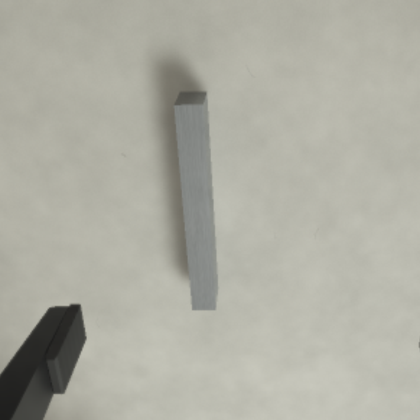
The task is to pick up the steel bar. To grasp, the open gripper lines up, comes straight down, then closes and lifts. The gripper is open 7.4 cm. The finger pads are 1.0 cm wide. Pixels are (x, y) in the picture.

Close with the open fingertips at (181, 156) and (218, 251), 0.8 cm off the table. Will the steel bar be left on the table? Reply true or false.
true
